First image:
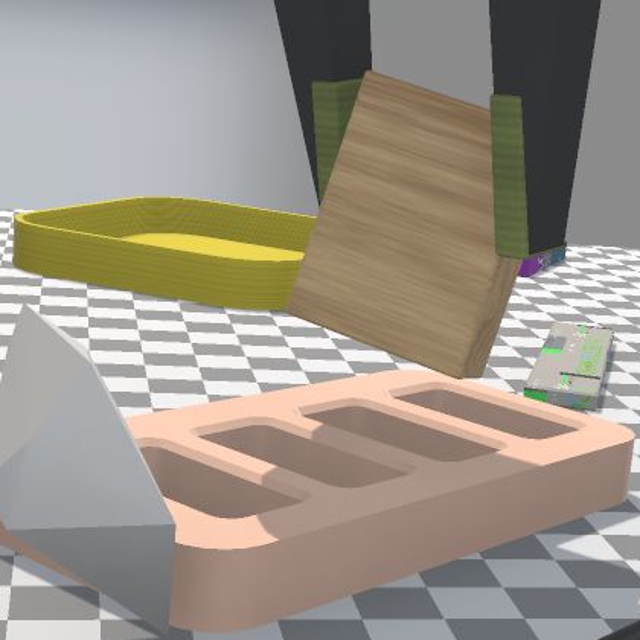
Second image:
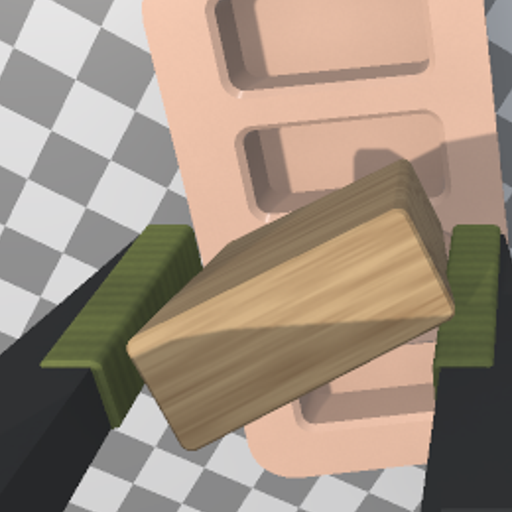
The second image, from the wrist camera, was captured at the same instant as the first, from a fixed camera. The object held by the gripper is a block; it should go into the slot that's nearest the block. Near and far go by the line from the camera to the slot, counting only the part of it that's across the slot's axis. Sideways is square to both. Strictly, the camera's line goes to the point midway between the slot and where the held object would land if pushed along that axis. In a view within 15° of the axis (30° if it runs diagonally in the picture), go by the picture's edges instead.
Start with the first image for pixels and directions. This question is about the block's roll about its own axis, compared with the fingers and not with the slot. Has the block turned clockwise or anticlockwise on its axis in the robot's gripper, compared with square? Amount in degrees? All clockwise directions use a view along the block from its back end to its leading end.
25.3° anticlockwise
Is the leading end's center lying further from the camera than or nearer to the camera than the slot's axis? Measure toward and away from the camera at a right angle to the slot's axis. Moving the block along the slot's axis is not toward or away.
Nearer
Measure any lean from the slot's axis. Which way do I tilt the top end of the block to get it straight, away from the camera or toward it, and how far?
Toward the camera, 6.3 degrees
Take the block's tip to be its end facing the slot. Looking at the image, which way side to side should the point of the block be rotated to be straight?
Right
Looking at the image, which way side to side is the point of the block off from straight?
Left
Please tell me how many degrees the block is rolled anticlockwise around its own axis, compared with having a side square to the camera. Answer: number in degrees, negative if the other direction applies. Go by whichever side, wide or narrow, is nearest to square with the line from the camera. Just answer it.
-19.3
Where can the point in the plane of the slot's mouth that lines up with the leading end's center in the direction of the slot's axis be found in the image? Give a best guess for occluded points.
(375, 433)
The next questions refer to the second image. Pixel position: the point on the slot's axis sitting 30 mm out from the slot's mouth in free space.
(318, 226)
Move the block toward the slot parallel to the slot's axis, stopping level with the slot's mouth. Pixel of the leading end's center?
(351, 198)
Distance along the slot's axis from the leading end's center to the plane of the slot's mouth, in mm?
19.5 mm
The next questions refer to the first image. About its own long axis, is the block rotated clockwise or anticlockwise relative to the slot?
Anticlockwise
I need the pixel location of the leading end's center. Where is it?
(383, 346)
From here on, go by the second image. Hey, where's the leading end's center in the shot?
(336, 238)
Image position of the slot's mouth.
(344, 167)
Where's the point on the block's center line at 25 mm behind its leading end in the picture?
(321, 271)
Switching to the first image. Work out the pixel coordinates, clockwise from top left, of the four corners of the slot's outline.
(293, 410), (357, 398), (508, 445), (446, 461)
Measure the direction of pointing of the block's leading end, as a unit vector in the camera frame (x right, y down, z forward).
[-0.33, 0.94, 0.10]
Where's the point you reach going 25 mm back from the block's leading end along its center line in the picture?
(421, 234)
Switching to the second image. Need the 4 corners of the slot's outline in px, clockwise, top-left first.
(238, 133), (435, 114), (446, 198), (256, 218)
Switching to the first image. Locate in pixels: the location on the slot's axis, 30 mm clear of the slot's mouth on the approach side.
(411, 294)
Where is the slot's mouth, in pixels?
(399, 427)
